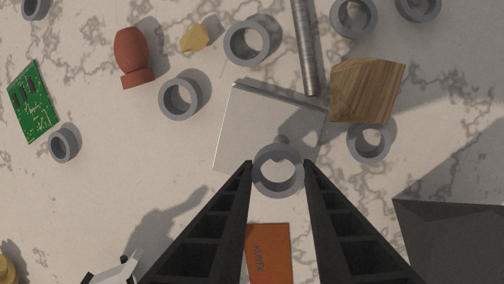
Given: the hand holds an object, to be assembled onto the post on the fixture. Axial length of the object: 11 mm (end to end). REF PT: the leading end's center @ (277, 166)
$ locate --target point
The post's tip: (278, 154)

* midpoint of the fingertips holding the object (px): (277, 167)
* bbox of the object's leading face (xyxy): [253, 142, 302, 188]
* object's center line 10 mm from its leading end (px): (278, 174)
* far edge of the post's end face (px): (276, 162)
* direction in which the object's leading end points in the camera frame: [-0.01, -0.34, 0.94]
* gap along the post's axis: 1 mm
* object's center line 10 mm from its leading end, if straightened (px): (276, 174)
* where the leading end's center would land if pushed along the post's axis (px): (278, 165)
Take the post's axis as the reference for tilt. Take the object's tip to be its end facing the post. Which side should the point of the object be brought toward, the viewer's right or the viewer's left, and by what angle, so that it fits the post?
The viewer's right, 5°
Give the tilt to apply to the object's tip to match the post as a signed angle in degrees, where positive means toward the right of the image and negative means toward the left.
+5°
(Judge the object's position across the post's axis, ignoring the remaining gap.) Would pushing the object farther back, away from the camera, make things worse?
Yes
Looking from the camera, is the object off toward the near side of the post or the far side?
Far side
